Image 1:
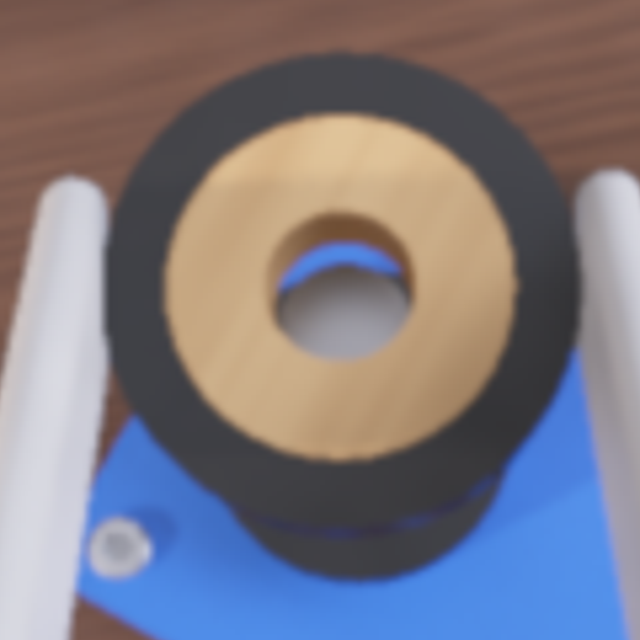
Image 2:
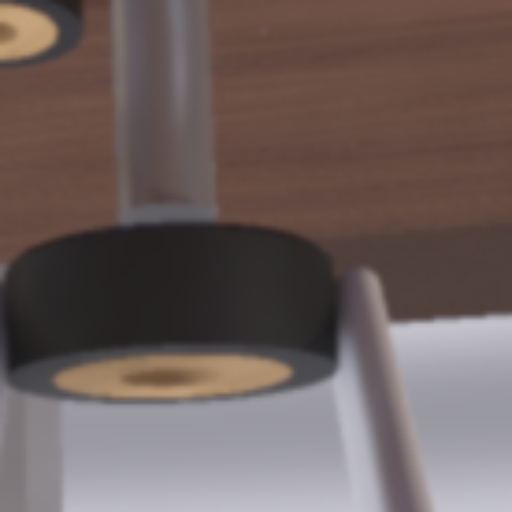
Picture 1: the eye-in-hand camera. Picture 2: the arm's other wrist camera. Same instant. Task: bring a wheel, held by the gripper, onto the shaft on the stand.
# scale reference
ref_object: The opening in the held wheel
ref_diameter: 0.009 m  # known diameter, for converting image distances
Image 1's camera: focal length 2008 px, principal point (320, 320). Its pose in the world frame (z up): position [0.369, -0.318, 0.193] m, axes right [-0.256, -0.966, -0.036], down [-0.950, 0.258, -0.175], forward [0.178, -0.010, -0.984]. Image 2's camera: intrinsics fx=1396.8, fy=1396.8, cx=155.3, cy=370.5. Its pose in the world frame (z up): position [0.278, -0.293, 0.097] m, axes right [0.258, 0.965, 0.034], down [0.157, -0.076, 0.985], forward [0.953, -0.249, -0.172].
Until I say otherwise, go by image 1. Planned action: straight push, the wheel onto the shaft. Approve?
Yes. It's lined up and straight, so slide it straight on.
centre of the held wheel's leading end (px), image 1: (344, 314)
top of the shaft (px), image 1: (345, 325)
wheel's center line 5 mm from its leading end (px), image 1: (342, 300)
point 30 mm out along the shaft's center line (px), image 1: (331, 223)
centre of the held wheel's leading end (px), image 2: (168, 265)
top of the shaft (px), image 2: (167, 217)
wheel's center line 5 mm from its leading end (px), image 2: (170, 321)
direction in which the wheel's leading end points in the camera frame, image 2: [-0.03, -0.98, 0.18]
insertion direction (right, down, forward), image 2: [-0.03, -0.98, 0.17]
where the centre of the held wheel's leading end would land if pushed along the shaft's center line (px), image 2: (166, 217)
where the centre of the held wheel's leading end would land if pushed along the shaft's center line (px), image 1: (345, 325)
